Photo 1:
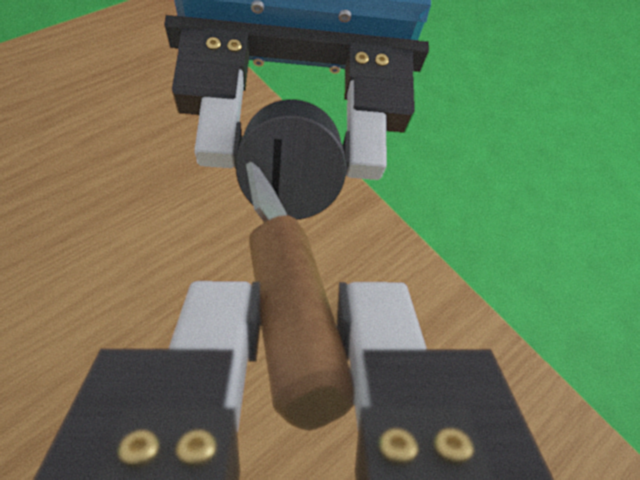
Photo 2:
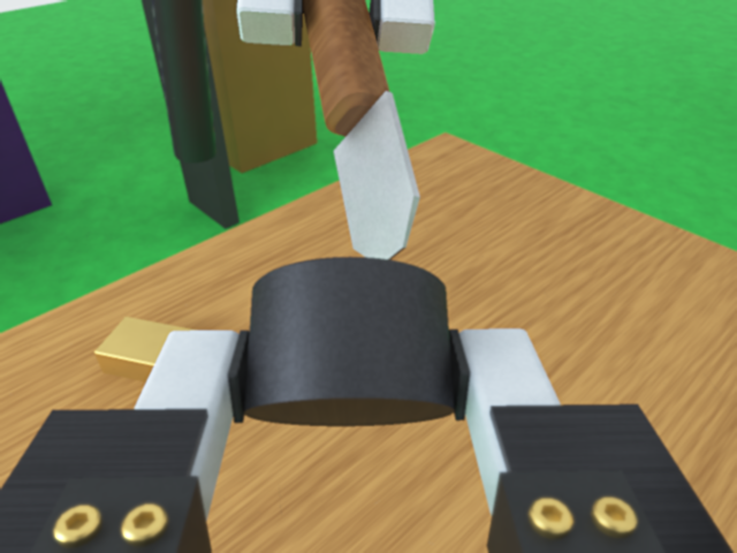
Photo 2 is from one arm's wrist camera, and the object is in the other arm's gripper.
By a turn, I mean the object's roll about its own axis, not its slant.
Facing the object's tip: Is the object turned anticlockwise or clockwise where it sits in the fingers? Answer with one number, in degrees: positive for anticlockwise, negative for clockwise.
-29
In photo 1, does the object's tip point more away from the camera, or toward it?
Away
